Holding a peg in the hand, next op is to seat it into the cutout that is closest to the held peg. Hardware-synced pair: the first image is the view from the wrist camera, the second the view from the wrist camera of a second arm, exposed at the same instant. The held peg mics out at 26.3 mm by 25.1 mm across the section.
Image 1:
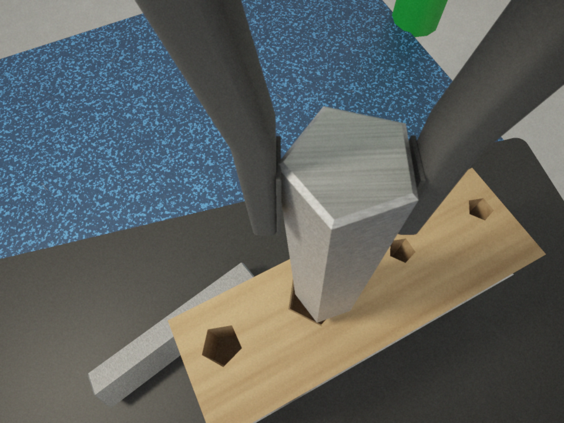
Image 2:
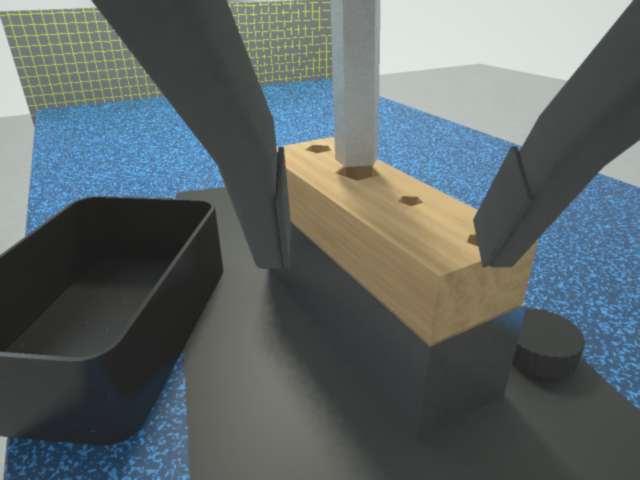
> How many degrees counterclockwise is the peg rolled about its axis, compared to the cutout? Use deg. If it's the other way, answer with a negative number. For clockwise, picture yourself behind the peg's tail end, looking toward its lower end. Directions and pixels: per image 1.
-27
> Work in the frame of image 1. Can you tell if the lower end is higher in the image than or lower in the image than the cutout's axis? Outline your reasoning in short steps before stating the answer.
Lower end at (324, 294), cutout at (315, 295)
Gap along the axis ≈ 7.3 mm
Pushed straight in, it lands at (323, 297)
Its miss has a component of 2.4 px down in the image
Scale that way ≈ 2.04 px/mm
Offset = 2.4 / 2.04 = 1.2 mm
Answer: lower
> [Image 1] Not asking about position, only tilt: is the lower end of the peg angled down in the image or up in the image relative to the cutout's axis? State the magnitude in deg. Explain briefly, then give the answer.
Lower end at (324, 294)
50 mm back along its center line: (330, 265)
If it were straight, that would be at (335, 261)
The difference has a component of 3.7 px down in the image
At about 2.73 px/mm, that's 3.7 / 2.73 = 1.4 mm
Its tail end leans asin(1.4 / 50) = 2° that way, so its lower end points up in the image
Answer: 2 degrees up
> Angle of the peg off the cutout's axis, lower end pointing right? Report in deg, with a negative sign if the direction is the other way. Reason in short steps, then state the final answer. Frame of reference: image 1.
Lower end at (324, 294)
50 mm back along its center line: (330, 265)
If it were straight, that would be at (335, 261)
The difference has a component of 5.6 px left
At about 2.83 px/mm, that's 5.6 / 2.83 = 2.0 mm
Its tail end leans asin(2.0 / 50) = 2° that way, so its lower end points right
Answer: 2
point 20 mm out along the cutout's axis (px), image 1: (318, 284)
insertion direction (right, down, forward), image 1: [0.02, 0.42, 0.91]
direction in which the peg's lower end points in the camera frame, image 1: [0.06, 0.40, 0.92]
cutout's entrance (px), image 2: (358, 171)
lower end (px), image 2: (357, 162)
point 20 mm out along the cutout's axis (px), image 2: (359, 139)
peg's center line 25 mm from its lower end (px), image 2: (357, 120)
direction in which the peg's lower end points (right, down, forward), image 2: [0.04, 0.89, 0.45]
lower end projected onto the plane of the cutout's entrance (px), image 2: (357, 173)
